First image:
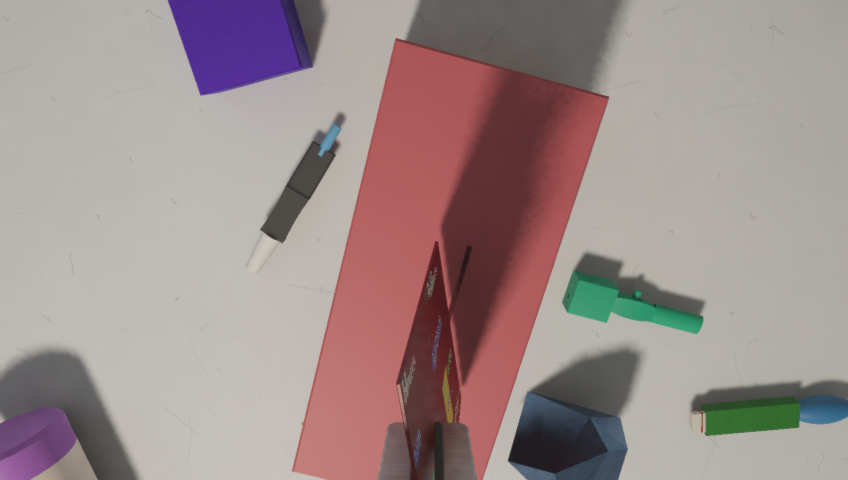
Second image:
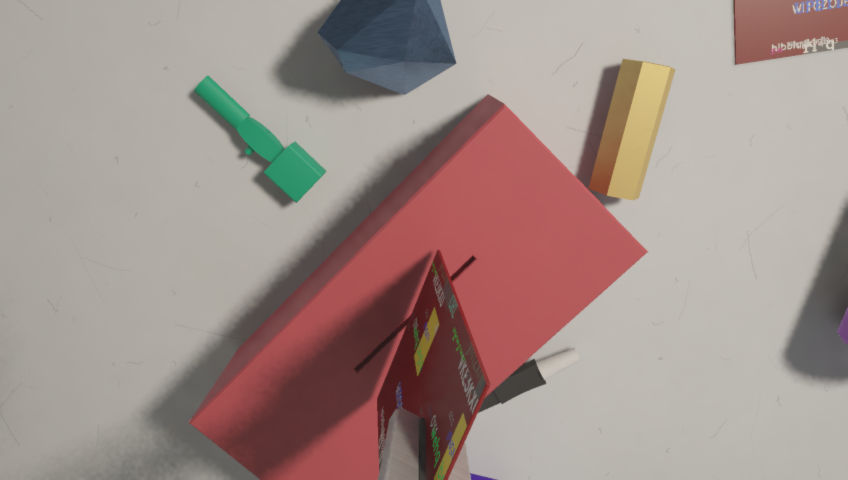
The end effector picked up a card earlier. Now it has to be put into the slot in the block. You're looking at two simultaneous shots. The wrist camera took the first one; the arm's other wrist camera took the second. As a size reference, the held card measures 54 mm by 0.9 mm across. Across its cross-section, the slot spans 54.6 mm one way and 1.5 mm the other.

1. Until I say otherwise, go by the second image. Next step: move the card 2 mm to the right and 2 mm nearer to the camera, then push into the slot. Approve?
No. Swing the card's back end 5.5° to the left, pivoting on its tip. Roll it 23.1° clockwise, as seen from its back end. Then make that move, and push it straight in.
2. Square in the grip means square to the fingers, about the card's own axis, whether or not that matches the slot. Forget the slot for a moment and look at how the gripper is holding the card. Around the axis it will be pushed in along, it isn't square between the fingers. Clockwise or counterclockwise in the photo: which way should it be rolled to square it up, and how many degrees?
clockwise, 8.9 degrees
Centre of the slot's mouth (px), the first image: (446, 325)
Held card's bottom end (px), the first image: (448, 321)
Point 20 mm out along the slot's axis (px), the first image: (448, 352)
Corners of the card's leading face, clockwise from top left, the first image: (435, 245), (438, 245), (460, 393), (458, 393)
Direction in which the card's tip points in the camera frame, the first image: [0.10, -0.31, 0.95]
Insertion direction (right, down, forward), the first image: [0.01, -0.27, 0.96]
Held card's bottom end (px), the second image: (407, 326)
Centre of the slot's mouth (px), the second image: (413, 315)
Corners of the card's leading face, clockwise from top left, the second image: (435, 253), (438, 254), (380, 395), (378, 394)
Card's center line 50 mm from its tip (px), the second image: (419, 407)
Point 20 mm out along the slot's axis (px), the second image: (411, 341)
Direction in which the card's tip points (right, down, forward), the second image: [-0.09, -0.28, 0.96]
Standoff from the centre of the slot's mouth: 4 mm
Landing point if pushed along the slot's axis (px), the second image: (407, 322)
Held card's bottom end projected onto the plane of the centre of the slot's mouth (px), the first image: (448, 317)
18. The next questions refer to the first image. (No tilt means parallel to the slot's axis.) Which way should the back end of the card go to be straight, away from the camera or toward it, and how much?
Toward the camera, 1.9 degrees.
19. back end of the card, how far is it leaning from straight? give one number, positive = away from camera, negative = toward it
+1.9°
